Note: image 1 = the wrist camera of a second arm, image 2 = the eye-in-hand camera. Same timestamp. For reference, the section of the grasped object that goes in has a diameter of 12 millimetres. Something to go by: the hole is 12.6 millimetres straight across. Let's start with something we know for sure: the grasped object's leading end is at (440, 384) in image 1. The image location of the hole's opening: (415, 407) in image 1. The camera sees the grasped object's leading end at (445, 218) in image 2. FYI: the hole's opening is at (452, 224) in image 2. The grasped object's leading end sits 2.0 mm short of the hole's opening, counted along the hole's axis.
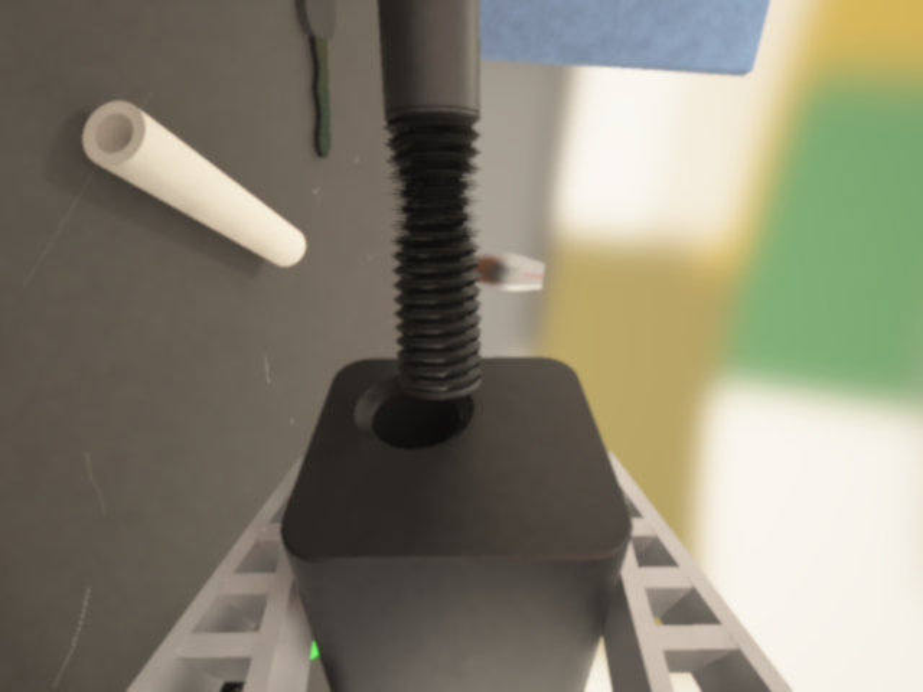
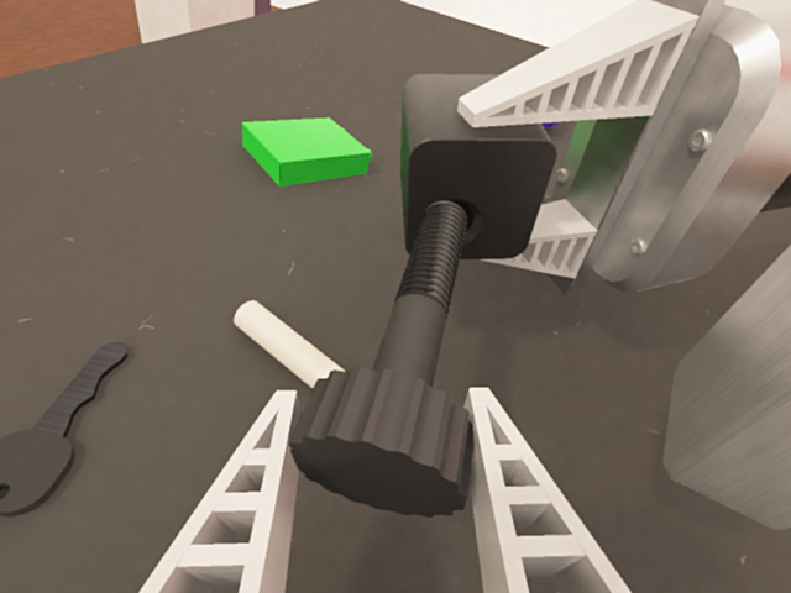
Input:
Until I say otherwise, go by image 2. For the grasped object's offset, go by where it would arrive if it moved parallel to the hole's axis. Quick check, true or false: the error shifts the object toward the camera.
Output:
True
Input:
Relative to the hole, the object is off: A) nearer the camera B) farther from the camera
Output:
A
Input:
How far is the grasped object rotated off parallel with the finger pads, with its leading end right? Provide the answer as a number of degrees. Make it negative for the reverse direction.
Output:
15
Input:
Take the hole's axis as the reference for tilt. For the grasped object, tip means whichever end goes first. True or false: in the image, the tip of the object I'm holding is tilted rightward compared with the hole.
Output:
True
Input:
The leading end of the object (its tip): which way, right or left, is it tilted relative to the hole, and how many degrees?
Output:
Right, 15°
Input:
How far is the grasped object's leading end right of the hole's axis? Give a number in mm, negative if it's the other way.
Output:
-1.5
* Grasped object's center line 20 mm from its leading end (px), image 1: (436, 241)
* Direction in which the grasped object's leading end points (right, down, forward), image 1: [0.02, 0.96, 0.29]
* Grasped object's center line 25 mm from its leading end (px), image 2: (427, 282)
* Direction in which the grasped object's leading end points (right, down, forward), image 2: [0.24, -0.71, 0.66]
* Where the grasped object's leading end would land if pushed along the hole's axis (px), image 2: (444, 214)
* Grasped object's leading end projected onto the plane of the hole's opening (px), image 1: (440, 395)
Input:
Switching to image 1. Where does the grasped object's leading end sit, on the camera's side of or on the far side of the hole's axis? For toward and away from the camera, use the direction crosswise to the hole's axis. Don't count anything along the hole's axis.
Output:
Far side
